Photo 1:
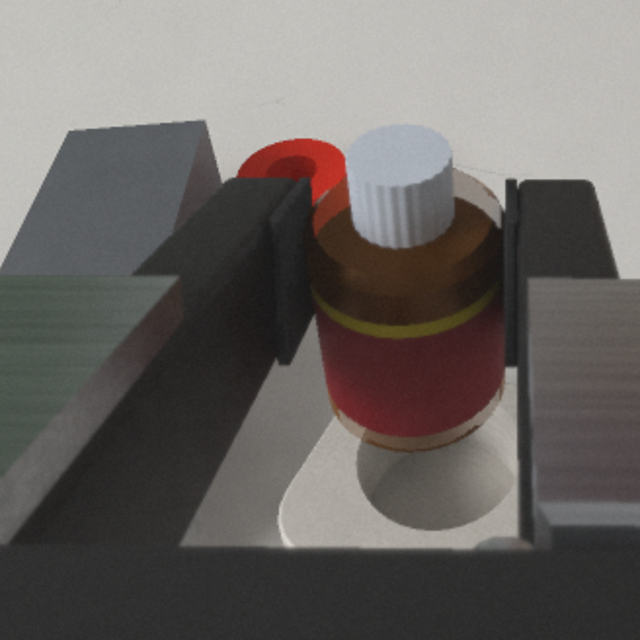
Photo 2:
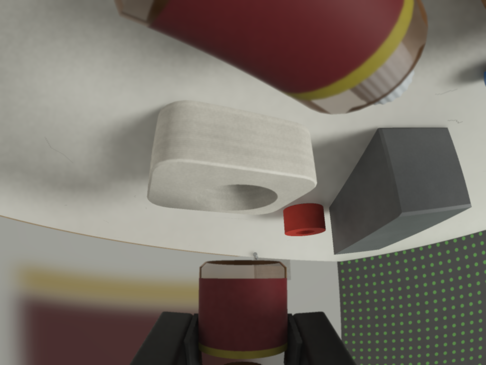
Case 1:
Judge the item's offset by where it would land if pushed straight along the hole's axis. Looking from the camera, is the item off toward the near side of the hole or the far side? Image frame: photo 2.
Near side

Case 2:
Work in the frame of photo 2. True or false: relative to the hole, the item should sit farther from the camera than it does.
True

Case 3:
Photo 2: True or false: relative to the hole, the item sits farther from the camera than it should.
False

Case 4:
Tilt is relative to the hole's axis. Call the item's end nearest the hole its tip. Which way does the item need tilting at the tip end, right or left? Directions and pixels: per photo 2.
Left

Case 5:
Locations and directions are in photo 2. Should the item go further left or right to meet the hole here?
left
